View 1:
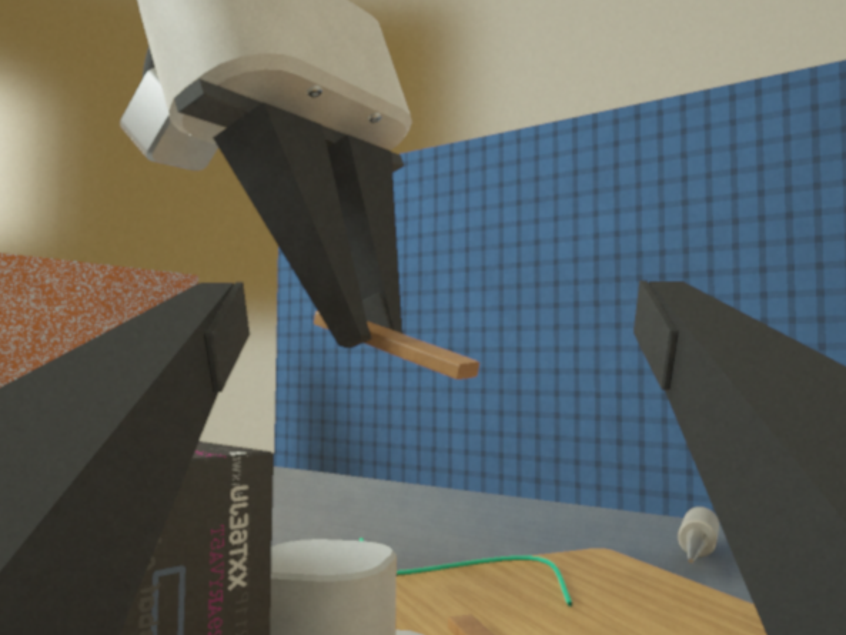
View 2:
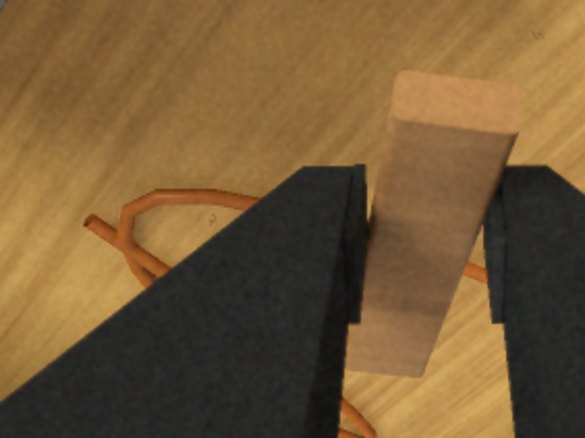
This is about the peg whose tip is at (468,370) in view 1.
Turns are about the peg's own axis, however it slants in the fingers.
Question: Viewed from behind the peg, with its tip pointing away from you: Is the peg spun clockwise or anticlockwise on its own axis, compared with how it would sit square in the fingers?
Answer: clockwise
